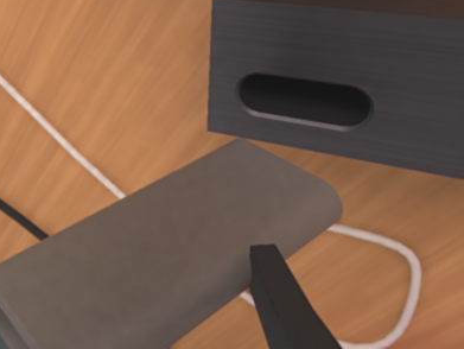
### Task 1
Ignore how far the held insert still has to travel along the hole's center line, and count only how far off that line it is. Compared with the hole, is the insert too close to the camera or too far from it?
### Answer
Too far

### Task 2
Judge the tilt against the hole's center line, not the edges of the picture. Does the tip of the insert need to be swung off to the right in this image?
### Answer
No.

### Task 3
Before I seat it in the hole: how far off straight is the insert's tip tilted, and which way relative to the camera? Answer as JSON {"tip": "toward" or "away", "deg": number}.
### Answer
{"tip": "toward", "deg": 2}

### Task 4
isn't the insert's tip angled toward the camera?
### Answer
yes
